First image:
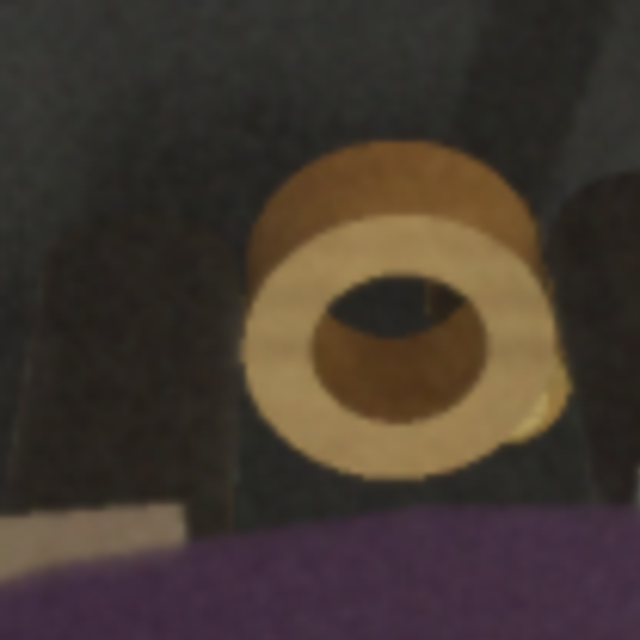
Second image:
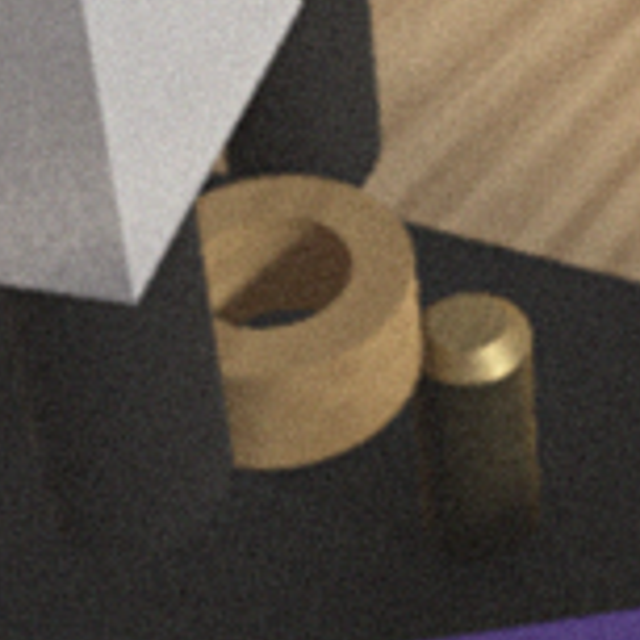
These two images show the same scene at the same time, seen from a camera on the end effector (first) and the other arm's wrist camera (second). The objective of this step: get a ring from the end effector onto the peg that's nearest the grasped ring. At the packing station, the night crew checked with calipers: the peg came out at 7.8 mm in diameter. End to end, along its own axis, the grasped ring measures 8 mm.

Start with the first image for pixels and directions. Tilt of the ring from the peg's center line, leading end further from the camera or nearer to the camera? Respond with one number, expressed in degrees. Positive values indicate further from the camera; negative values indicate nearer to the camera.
0
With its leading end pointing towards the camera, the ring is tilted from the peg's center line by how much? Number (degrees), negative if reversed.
0
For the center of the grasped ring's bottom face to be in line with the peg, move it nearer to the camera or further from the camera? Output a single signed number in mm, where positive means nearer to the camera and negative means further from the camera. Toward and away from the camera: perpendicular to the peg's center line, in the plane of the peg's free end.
-10
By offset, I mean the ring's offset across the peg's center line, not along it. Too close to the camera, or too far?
Too close.
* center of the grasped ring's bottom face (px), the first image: (393,266)
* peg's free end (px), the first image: (504,403)
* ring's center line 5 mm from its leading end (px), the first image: (397,318)
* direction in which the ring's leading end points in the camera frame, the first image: [-0.03, -0.35, 0.94]
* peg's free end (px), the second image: (467,322)
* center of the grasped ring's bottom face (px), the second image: (283,365)
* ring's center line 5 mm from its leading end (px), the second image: (276,305)
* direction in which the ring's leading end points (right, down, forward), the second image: [0.01, 0.84, 0.54]
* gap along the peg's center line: 0 mm
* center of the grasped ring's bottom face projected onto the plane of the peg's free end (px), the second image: (283,366)
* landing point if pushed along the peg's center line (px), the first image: (393,265)
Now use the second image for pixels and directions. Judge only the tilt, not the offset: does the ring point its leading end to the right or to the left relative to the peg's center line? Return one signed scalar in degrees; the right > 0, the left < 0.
0
